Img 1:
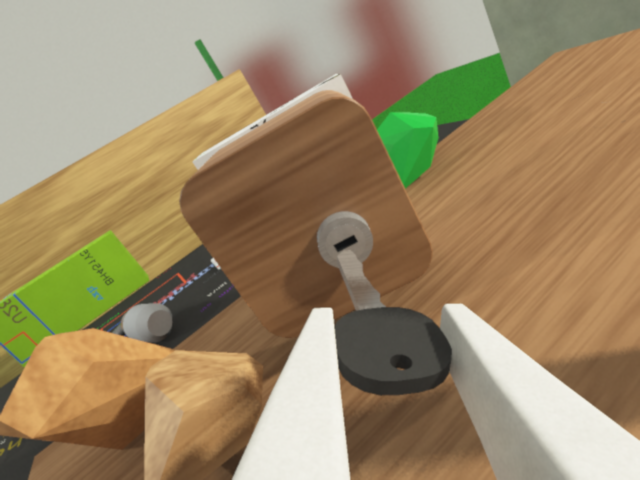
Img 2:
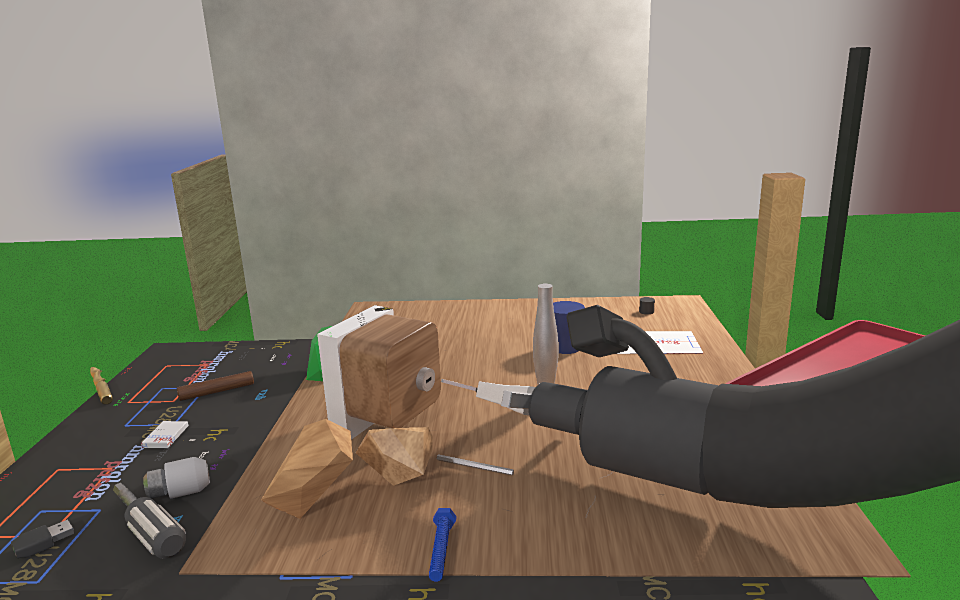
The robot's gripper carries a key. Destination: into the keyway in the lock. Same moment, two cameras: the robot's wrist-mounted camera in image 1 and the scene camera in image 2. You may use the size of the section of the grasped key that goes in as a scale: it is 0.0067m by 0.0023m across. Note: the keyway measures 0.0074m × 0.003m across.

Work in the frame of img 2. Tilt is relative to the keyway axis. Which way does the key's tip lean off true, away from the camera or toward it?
Toward
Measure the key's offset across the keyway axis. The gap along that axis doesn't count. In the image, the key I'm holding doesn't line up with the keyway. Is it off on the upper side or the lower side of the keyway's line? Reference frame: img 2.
upper
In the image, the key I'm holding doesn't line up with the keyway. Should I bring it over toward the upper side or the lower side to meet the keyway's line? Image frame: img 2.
lower
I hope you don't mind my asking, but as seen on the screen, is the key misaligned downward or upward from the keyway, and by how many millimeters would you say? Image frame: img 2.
Upward, 1.9 mm
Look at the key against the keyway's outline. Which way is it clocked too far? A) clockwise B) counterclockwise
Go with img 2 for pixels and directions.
A
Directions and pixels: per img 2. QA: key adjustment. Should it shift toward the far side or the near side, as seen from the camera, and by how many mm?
Far side, 1.1 mm
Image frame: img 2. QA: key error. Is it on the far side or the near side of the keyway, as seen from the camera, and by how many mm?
Near side, 1.1 mm
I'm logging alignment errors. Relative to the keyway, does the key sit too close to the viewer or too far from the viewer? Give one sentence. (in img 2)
It sits too close to the viewer.
